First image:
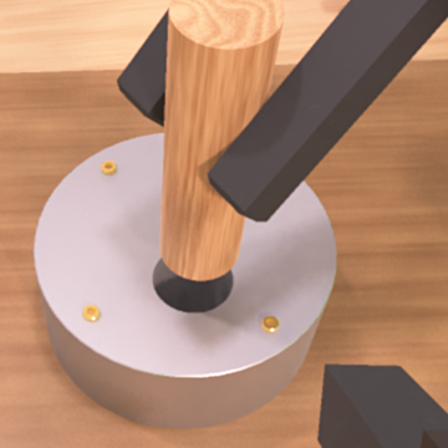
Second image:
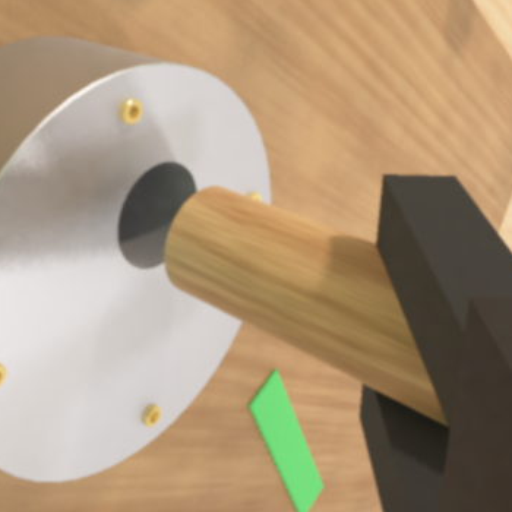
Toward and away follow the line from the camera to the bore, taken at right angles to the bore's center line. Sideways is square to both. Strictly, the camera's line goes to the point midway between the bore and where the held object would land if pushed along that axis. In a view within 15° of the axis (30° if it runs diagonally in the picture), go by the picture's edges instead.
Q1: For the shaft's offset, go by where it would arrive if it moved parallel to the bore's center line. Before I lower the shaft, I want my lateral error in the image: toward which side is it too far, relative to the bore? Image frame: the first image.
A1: The right.
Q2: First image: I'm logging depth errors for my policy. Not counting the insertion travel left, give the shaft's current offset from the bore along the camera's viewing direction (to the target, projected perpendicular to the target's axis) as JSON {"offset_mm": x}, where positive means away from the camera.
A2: {"offset_mm": 0.9}
